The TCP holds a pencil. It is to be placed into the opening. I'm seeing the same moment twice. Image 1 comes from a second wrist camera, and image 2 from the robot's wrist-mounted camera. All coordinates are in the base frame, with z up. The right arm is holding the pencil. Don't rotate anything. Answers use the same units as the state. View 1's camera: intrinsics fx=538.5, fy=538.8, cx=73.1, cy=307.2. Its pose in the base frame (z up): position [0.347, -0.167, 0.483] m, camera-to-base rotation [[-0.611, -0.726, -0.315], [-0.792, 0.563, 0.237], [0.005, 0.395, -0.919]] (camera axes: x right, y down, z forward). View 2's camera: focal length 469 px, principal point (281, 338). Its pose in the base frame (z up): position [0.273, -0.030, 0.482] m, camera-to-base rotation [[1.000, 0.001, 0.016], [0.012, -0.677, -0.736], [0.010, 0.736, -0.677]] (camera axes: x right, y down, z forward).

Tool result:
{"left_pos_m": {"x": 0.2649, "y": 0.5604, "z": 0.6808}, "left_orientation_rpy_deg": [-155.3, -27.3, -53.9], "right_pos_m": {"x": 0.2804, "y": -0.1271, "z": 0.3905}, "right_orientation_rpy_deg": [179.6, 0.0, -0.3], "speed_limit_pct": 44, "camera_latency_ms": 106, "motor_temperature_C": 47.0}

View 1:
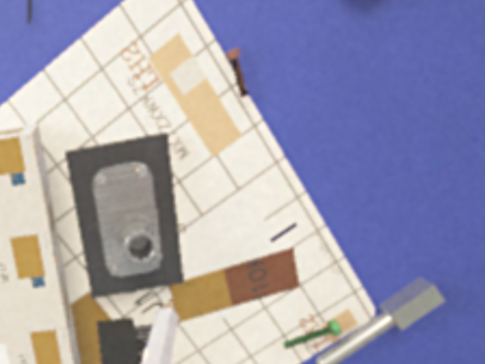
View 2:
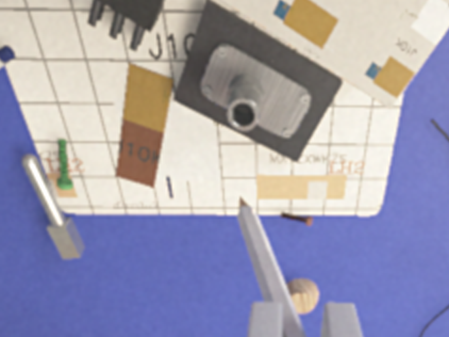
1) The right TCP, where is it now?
{"x": 0.2804, "y": -0.1271, "z": 0.3905}
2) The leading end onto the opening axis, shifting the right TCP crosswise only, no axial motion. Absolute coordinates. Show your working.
Now at {"x": 0.2804, "y": -0.1271, "z": 0.3905}
Move by {"x": -0.0023, "y": 0.0037, "z": 0.0000}
x: 0.2804 - 0.0023 = 0.2781
y: -0.1271 + 0.0037 = -0.1234
z: 0.3905 + 0.0000 = 0.3905
So: {"x": 0.2781, "y": -0.1234, "z": 0.3905}
